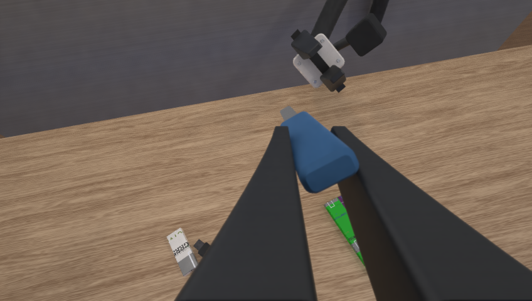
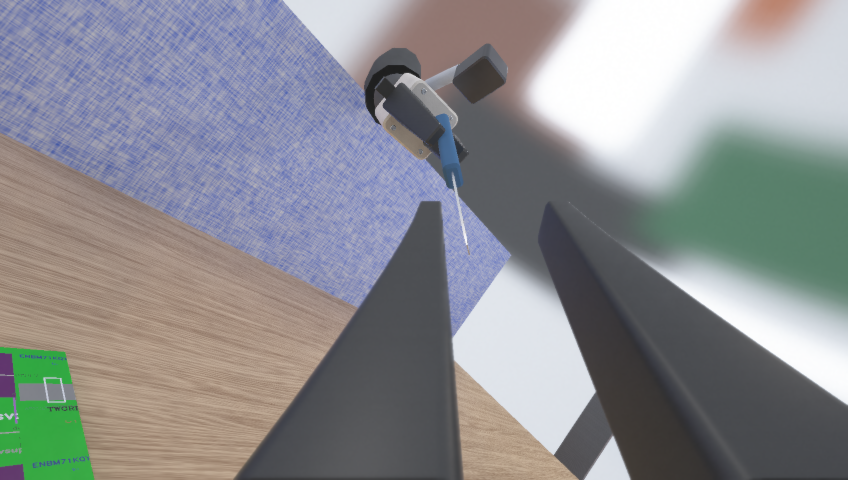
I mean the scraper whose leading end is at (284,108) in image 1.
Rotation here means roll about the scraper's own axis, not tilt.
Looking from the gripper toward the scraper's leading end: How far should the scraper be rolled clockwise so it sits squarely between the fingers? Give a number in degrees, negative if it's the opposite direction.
30
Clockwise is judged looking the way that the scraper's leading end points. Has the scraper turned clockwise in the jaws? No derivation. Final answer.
No
